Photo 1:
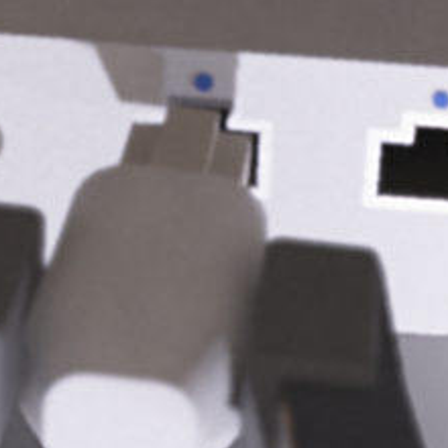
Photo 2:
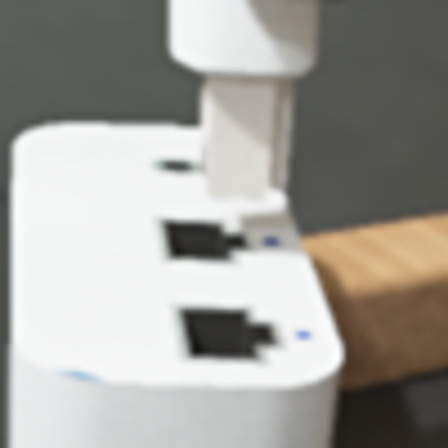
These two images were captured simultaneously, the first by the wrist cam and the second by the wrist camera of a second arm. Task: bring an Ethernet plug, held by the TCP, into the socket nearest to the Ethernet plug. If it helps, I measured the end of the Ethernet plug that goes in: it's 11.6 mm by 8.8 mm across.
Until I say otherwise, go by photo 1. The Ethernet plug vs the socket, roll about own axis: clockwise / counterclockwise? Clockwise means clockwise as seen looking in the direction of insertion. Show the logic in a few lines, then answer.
Across its tip, its midline runs from [130, 149] to [248, 163]
Matched to the socket, that would run from [130, 152] to [248, 161]
So it's rolled about 3° clockwise
=> Clockwise

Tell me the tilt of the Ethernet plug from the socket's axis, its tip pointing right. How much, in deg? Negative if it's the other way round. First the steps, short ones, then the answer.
Tip at [189, 156]
30 mm back along its center line: [145, 331]
If it were straight, that would be at [145, 331]
The difference has a component of 0.0 px left
At about 12.24 px/mm, that's 0.0 / 12.24 = 0.0 mm
Its tail end leans asin(0.0 / 30) = 0° that way
=> 0

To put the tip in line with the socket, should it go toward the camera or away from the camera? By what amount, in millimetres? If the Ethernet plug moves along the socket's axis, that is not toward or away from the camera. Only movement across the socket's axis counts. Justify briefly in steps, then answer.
Photo 1: tip at [189, 156], socket at [202, 155]
Photo 2: tip at [232, 181], socket at [196, 240]
Let g be the gap along the axis, d the offset away from photo 1's camera, and s the offset to the right in photo 1
s ≈ -1.2 mm
In photo 1 it looks 0.4 mm out along the axis: 0.49 g + 0.87 d + 0.01 s = 0.4
In photo 2 it looks 6.8 mm out along the axis: 0.92 g + 0.03 d - 0.38 s = 6.8
Solving: g = 7.0 mm, d = -3.5 mm
=> Away, 3.5 mm
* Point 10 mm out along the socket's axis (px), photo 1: [190, 204]
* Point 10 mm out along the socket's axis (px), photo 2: [201, 156]
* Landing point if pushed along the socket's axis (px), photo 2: [228, 239]
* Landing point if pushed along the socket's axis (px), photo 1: [197, 123]
